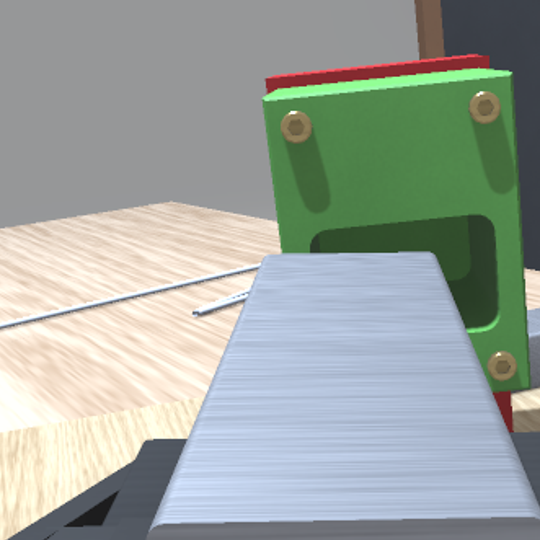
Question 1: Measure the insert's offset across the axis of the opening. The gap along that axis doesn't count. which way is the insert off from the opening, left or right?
left
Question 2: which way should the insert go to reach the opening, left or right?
right
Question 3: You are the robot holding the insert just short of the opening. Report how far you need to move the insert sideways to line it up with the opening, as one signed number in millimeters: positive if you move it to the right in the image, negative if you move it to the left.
+10.5 mm
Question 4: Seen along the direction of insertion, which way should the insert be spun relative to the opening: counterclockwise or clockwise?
It should be spun counterclockwise.
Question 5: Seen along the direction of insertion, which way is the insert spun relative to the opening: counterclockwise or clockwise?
It's spun clockwise.
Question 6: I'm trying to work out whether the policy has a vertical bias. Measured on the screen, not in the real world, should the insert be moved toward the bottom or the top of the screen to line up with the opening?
Top
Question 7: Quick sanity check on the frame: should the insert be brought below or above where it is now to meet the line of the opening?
Above
